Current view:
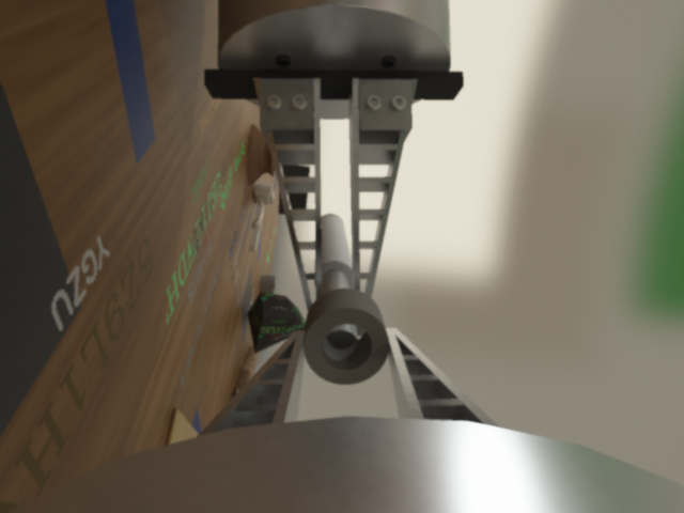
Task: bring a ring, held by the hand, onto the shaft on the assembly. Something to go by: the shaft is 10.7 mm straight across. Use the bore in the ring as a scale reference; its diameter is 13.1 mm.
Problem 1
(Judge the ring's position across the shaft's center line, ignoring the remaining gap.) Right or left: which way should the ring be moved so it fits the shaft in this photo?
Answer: left
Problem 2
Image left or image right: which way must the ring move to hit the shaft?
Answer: Image left
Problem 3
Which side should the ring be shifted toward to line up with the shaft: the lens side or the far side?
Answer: the far side
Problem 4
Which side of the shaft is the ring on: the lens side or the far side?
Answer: the lens side
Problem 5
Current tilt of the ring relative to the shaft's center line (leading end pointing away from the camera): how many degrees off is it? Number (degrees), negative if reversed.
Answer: 0
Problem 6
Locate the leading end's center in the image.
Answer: (344, 323)
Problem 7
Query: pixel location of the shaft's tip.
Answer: (340, 346)
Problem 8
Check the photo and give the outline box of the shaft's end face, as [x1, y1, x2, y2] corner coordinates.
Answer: [322, 330, 358, 363]
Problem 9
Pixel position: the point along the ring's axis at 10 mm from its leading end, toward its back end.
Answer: (345, 340)
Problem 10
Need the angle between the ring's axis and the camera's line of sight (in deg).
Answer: 26
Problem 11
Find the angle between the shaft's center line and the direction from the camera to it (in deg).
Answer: 28
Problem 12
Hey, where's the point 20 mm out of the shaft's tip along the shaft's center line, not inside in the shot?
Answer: (344, 386)
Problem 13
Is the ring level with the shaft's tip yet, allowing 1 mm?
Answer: Yes
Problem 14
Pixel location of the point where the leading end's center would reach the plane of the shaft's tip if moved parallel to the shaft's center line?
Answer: (344, 323)
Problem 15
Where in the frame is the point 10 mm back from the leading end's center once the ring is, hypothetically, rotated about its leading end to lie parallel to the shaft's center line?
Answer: (345, 340)
